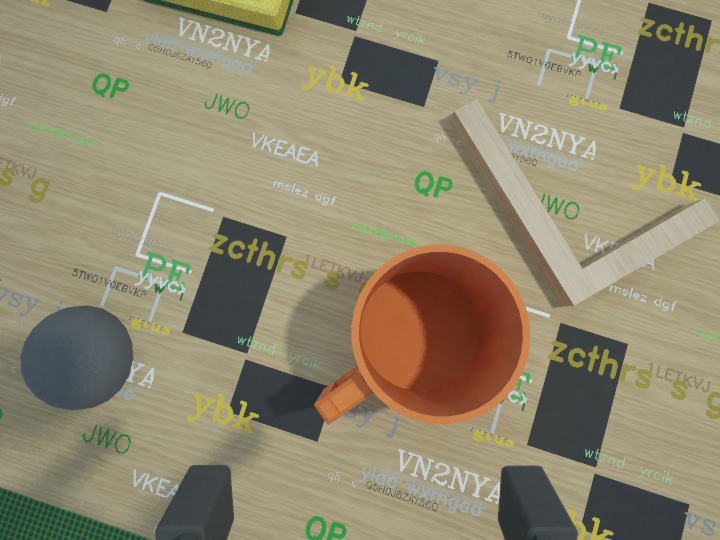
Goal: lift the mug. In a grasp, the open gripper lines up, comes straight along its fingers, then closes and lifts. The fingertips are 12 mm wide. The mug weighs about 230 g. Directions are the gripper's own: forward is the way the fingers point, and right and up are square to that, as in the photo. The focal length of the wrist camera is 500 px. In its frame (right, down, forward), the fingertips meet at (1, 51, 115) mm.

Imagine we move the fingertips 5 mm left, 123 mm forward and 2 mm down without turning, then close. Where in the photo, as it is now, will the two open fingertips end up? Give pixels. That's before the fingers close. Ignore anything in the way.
(289, 321) and (419, 321)

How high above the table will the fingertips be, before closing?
89 mm

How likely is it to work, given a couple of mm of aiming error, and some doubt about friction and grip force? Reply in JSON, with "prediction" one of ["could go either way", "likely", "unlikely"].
{"prediction": "could go either way"}

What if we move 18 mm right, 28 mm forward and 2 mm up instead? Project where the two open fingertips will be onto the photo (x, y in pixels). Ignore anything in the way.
(320, 421) and (536, 421)

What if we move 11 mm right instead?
(279, 493) and (545, 494)
